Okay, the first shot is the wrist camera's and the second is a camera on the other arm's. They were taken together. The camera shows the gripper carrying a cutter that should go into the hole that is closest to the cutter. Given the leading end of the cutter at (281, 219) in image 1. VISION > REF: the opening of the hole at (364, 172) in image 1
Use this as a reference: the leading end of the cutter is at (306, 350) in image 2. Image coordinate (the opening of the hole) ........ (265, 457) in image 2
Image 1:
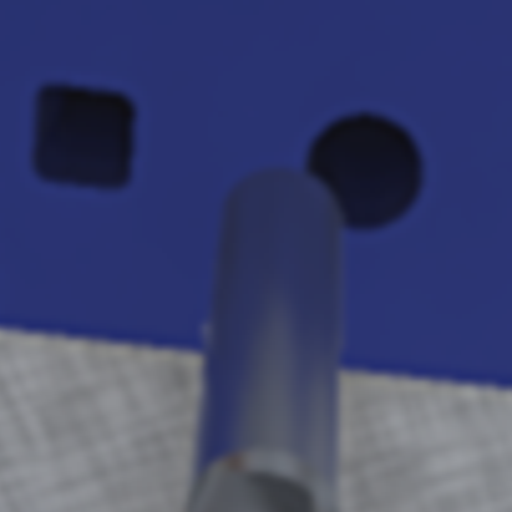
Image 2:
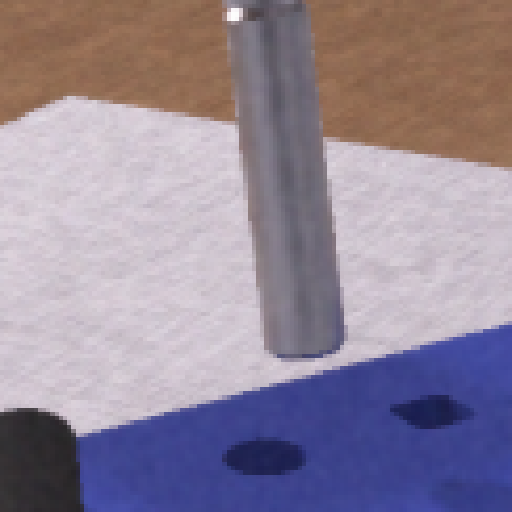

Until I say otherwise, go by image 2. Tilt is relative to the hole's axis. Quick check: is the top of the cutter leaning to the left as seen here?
Yes.

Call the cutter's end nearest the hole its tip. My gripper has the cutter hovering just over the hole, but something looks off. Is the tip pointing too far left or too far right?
Too far right.

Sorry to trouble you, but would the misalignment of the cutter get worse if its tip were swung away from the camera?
No

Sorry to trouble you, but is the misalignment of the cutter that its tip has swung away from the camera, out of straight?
No

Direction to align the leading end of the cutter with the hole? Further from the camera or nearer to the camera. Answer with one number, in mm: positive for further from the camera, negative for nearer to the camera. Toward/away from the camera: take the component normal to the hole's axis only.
-3

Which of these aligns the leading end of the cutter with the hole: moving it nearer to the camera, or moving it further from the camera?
Nearer

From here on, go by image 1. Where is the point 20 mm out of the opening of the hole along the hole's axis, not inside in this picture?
(364, 276)

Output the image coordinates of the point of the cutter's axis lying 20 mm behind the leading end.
(270, 377)

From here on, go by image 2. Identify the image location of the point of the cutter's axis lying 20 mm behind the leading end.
(282, 151)

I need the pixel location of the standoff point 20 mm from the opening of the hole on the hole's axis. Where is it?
(258, 266)

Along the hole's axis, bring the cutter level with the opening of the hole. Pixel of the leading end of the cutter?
(309, 442)

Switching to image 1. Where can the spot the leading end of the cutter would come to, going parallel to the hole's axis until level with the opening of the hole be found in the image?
(286, 172)

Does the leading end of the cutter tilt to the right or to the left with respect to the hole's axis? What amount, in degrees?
0.6 degrees left

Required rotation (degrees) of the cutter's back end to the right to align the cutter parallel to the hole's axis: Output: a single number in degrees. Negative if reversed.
-0.6

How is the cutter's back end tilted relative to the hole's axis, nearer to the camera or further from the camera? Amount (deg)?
7.1 degrees further
